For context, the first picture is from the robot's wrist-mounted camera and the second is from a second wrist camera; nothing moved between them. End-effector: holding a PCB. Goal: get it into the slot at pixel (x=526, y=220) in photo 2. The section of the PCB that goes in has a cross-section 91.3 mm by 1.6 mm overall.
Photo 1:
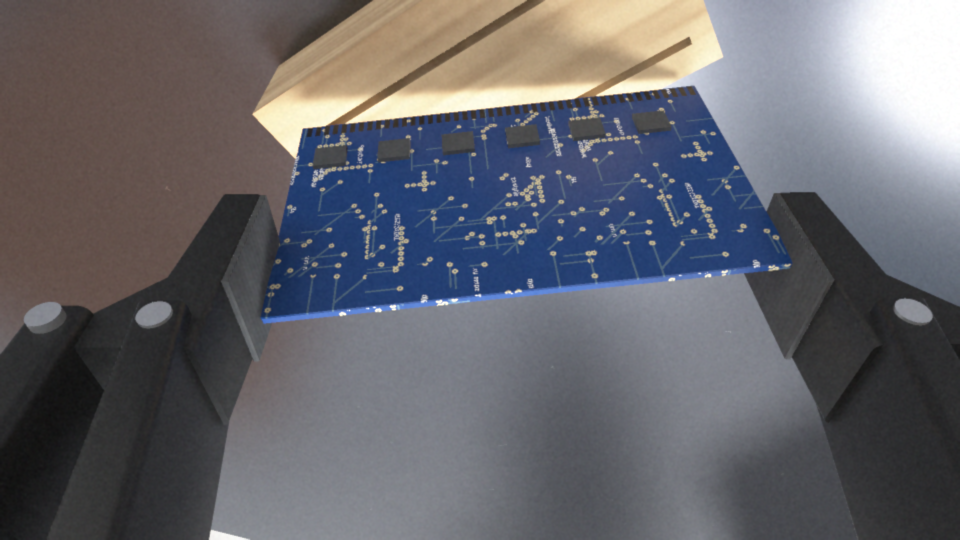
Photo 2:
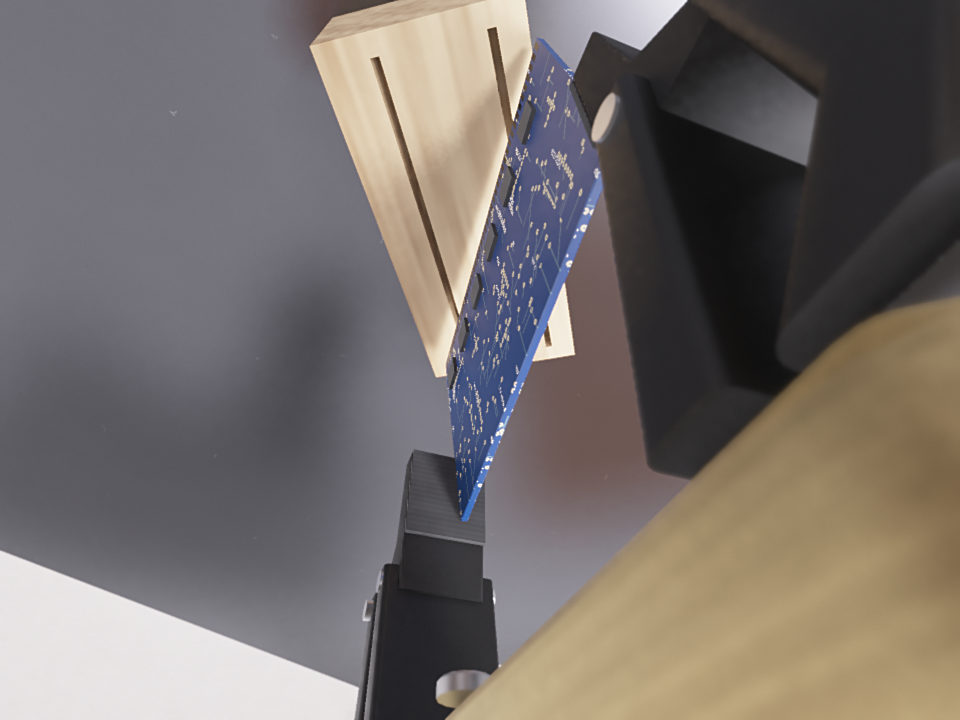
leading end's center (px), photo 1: (497, 109)
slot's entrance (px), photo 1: (512, 135)
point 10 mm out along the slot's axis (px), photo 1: (514, 157)
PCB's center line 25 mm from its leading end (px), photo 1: (508, 178)
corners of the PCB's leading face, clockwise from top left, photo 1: (312, 126), (684, 85), (683, 92), (314, 132)
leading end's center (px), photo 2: (484, 233)
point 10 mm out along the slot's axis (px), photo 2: (529, 239)
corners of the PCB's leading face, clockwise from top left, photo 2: (533, 49), (540, 50), (451, 359), (446, 358)
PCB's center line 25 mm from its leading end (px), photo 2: (498, 286)
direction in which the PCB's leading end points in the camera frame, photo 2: [-0.11, -0.65, 0.75]
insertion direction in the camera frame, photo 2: [-0.01, -0.68, 0.73]
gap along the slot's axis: 5.6 mm
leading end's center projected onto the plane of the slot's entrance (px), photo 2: (484, 222)
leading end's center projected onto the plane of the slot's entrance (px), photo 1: (496, 98)
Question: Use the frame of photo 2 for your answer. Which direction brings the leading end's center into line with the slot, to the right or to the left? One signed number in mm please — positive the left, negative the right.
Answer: -11.1
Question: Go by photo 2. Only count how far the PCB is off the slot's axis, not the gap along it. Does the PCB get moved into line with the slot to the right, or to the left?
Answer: right
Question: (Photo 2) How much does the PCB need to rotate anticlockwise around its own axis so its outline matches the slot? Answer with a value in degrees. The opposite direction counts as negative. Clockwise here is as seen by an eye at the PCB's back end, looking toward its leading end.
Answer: 27
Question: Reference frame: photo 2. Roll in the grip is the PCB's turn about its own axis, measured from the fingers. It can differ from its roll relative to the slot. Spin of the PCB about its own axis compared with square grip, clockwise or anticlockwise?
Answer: anticlockwise
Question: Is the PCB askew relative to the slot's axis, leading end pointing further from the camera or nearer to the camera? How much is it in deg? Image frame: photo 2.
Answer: 1° further
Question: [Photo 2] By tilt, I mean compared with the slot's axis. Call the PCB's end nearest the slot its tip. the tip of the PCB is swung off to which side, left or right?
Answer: left
